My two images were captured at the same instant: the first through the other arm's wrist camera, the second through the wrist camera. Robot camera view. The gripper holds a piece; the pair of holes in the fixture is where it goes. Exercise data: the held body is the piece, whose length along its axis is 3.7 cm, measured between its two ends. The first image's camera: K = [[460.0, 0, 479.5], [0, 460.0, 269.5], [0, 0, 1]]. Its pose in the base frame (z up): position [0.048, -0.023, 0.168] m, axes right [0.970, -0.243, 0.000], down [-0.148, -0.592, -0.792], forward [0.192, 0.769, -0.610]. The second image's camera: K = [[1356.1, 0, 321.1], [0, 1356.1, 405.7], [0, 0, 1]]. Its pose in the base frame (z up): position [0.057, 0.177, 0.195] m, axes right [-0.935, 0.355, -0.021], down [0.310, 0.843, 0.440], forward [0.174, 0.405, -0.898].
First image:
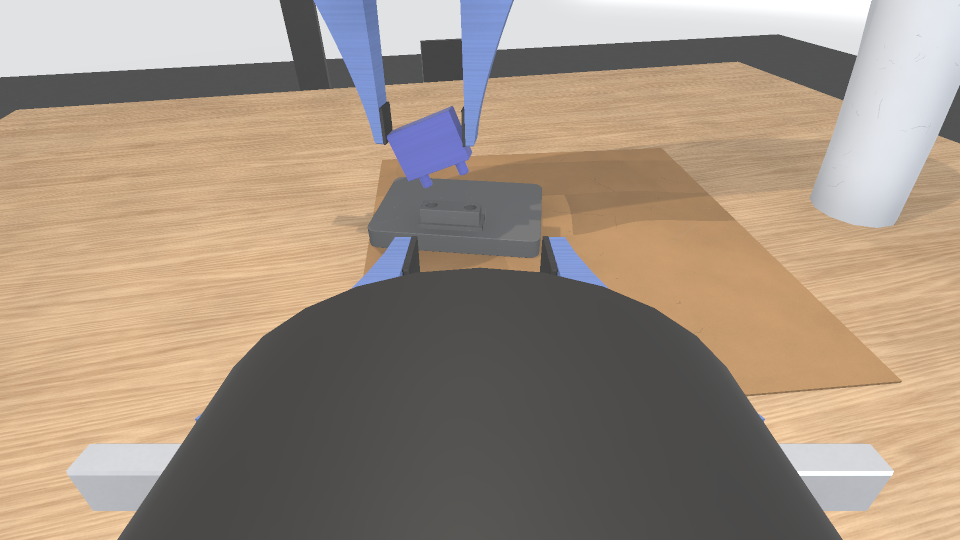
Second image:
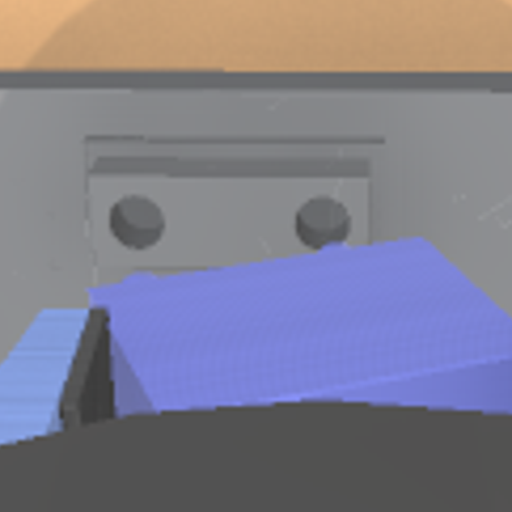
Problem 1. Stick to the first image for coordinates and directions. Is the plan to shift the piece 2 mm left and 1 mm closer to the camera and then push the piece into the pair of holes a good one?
Not yet. That move goes the wrong way. Tilt the piece's rear end 21° right and 11° closer to the camera, pivoting on its leading end. Shift the piece 2 mm right and 1 mm closer to the camera. Then slide it straight in.

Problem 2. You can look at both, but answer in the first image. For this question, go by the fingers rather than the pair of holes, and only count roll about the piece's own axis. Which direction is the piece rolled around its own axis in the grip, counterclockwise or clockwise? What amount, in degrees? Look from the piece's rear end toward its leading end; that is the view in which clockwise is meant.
1° clockwise
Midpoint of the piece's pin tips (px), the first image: (446, 180)
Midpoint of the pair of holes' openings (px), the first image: (450, 205)
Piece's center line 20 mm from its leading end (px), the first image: (432, 149)
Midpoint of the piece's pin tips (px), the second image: (237, 278)
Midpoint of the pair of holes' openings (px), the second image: (229, 224)
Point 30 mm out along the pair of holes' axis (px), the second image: (207, 311)
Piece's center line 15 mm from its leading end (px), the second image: (281, 335)
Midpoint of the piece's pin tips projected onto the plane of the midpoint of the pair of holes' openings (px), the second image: (247, 232)
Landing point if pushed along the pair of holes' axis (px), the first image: (447, 204)
